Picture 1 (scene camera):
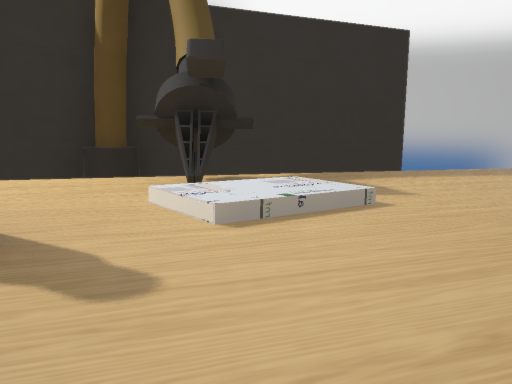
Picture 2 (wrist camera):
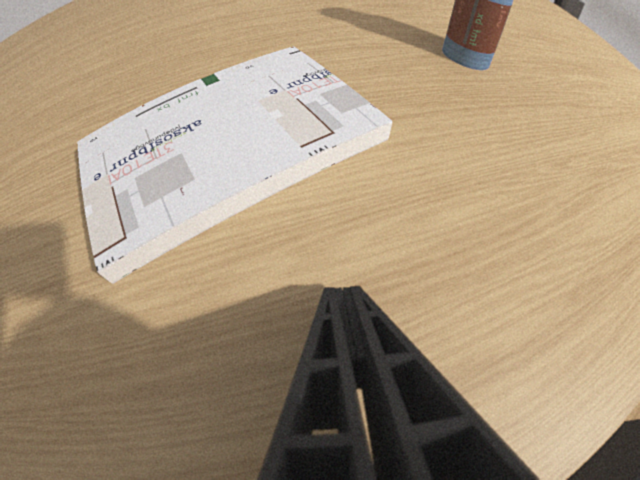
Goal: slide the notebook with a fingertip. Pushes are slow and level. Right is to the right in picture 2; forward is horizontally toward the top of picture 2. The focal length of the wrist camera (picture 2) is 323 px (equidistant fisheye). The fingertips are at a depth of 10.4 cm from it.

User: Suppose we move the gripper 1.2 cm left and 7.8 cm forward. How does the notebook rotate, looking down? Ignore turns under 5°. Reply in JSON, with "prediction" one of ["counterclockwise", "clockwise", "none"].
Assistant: {"prediction": "counterclockwise"}

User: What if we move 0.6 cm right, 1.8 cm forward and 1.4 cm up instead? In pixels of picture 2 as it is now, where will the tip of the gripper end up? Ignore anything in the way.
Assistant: [362, 230]

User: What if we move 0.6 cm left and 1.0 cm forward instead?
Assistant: [323, 272]
